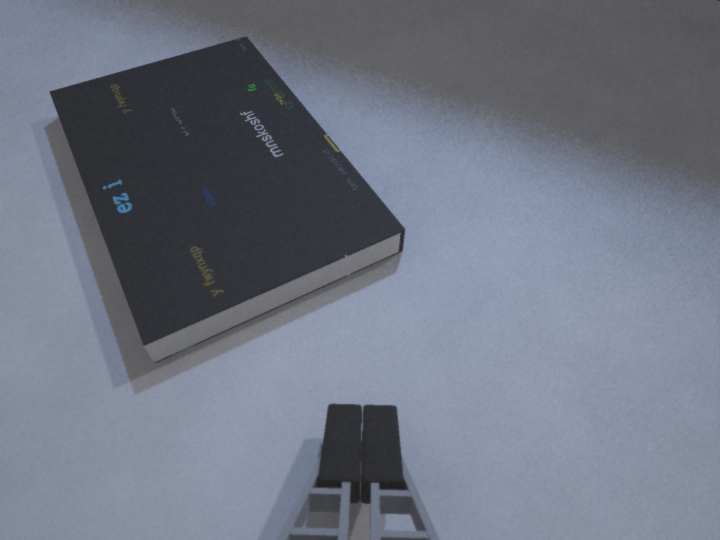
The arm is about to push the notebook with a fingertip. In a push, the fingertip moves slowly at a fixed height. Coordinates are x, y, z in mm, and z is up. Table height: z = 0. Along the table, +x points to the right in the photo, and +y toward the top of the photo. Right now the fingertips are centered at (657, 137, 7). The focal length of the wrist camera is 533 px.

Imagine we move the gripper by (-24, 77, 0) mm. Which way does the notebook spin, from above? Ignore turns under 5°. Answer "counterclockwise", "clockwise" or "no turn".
counterclockwise
